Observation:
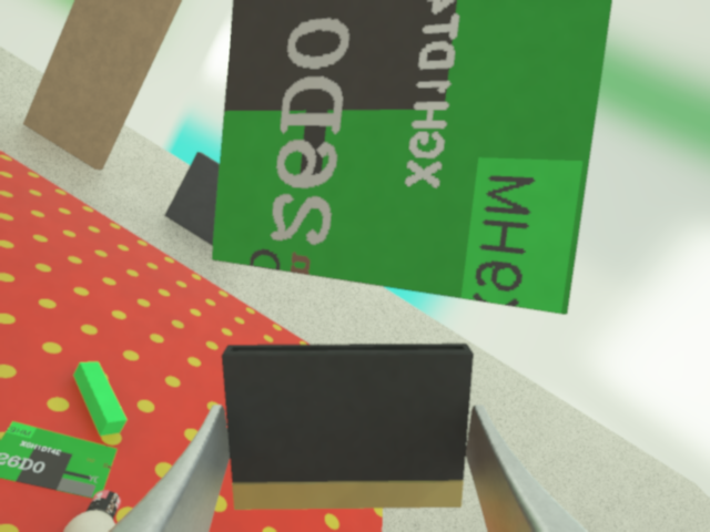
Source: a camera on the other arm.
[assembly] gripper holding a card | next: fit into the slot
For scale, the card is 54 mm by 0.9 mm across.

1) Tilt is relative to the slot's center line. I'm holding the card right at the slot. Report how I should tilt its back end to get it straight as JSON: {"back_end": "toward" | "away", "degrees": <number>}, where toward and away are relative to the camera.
{"back_end": "toward", "degrees": 11}
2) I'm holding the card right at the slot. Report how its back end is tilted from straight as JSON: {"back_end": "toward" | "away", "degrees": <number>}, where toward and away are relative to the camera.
{"back_end": "away", "degrees": 11}
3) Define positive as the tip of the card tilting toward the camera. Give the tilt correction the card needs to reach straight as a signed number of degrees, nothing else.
-11
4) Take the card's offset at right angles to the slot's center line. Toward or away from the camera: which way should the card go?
Away from the camera
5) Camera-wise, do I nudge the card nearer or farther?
farther
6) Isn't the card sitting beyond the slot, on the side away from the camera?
No
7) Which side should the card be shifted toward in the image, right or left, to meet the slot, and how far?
Left, 2.5 mm
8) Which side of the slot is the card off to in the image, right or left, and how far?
Right, 2.5 mm
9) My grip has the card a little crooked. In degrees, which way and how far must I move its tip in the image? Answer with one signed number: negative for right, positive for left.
-6°
